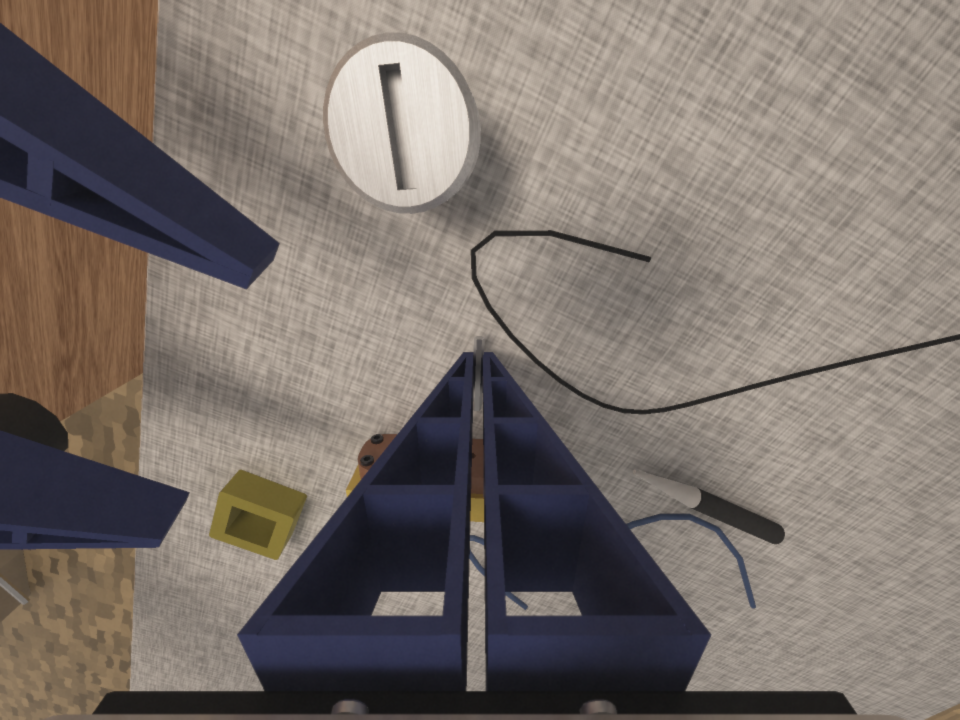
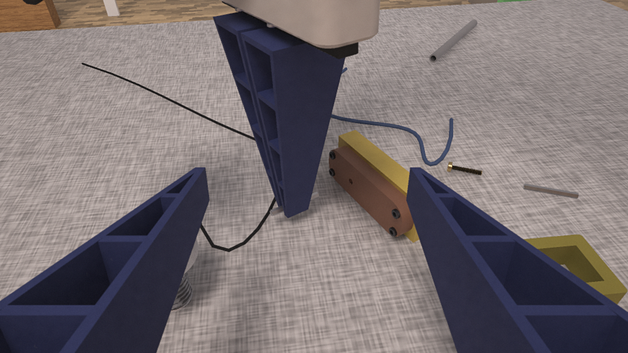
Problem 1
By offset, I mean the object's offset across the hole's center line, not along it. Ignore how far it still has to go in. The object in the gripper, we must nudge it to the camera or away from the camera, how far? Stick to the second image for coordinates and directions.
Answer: To the camera, 2.5 mm.
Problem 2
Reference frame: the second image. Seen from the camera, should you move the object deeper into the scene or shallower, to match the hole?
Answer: Shallower
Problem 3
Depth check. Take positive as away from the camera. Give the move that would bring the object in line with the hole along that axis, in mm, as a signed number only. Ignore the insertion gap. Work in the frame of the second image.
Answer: -2.5
